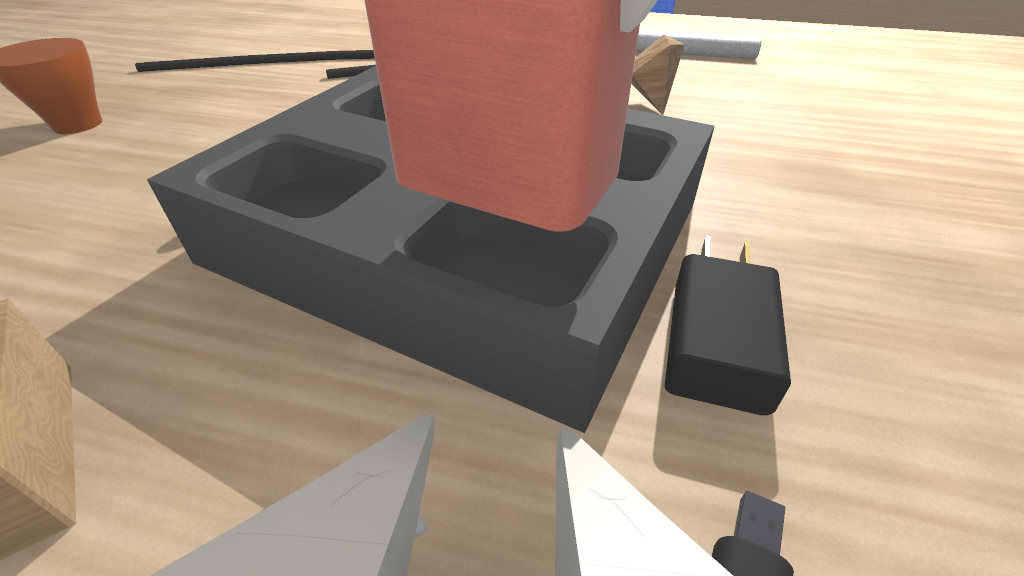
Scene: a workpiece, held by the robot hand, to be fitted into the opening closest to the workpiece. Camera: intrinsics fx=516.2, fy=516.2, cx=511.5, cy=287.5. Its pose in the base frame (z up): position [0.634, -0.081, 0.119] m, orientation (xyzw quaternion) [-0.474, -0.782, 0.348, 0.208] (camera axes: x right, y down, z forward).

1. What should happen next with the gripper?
It's lined up and straight, so slide it straight in.
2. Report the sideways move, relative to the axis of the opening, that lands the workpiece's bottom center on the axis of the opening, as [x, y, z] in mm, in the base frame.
[-0.1, -0.6, 0.0]
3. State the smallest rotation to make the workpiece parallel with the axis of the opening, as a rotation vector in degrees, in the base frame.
[0, 0, 0]
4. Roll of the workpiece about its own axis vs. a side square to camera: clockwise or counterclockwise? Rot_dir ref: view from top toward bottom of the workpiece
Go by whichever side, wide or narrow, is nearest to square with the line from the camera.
clockwise
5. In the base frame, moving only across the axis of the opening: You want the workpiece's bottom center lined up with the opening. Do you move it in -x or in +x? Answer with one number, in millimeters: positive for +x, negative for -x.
0
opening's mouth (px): (506,237)
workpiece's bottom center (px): (507,176)
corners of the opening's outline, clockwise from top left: (390,246), (461,184), (617,228), (567,308)
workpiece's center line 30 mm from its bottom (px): (505,47)
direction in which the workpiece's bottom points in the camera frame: [0.01, 0.74, 0.67]
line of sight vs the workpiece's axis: 60°
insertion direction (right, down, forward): [0.01, 0.74, 0.67]
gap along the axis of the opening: 19 mm
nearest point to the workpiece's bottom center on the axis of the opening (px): (505,176)
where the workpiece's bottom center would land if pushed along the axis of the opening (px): (508,238)
